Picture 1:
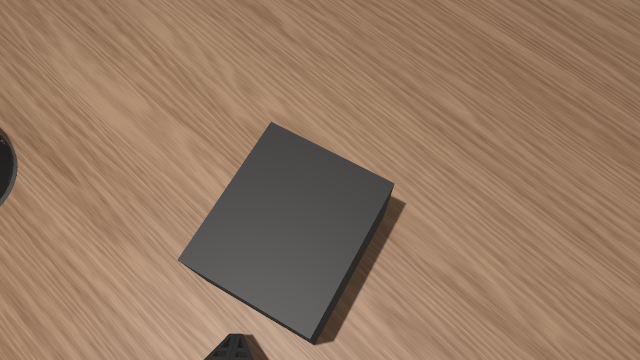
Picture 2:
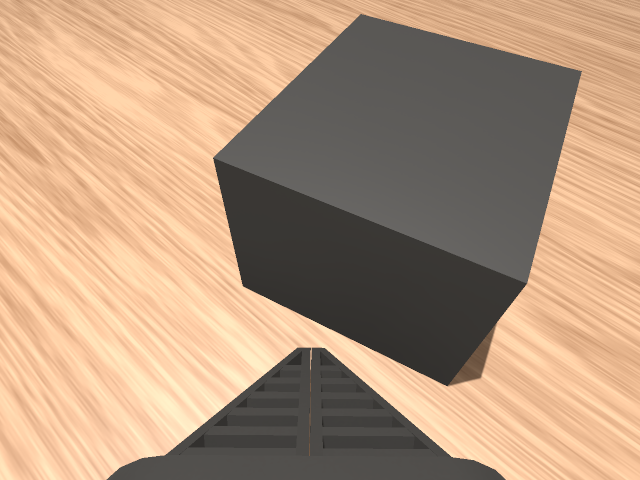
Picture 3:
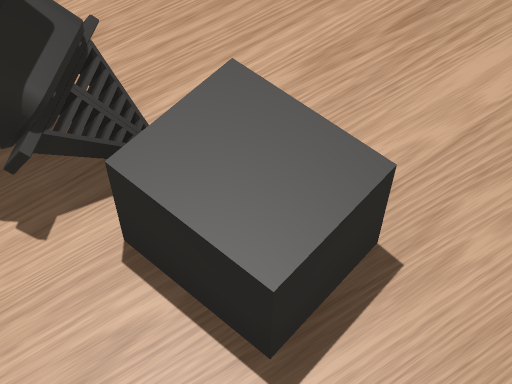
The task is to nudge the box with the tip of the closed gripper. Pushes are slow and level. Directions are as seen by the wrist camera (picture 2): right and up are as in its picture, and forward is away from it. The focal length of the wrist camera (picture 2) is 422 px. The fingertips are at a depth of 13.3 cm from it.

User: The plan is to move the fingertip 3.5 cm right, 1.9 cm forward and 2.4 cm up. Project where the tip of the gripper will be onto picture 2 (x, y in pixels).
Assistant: [407, 284]

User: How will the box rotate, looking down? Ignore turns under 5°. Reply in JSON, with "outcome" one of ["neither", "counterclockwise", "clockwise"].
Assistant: {"outcome": "counterclockwise"}
